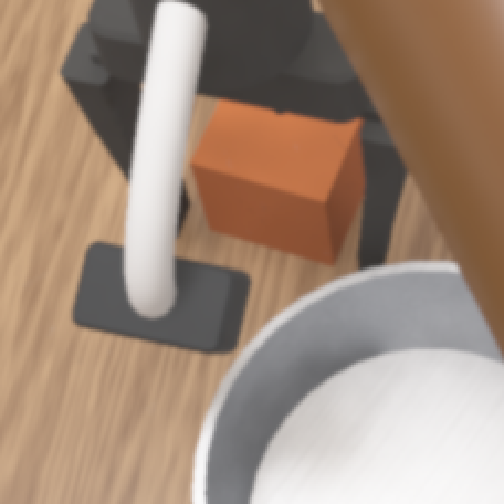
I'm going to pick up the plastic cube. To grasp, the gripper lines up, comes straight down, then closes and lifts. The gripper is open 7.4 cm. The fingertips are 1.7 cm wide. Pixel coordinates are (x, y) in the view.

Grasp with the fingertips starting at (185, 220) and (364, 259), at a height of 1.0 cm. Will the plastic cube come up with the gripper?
Yes.
